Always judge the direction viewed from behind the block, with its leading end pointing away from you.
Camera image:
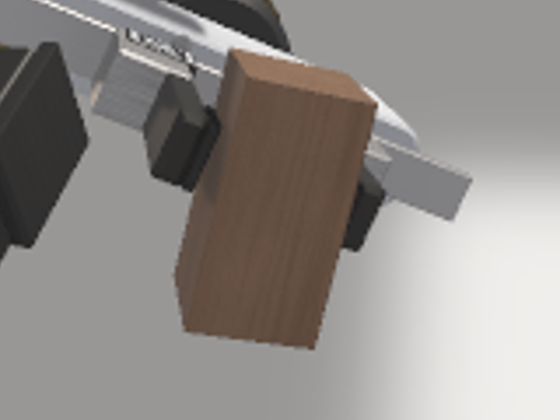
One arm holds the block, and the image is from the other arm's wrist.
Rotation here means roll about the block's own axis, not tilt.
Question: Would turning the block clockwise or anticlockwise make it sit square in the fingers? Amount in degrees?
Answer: anticlockwise, 10.7 degrees
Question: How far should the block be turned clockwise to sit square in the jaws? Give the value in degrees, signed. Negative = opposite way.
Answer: -10.7
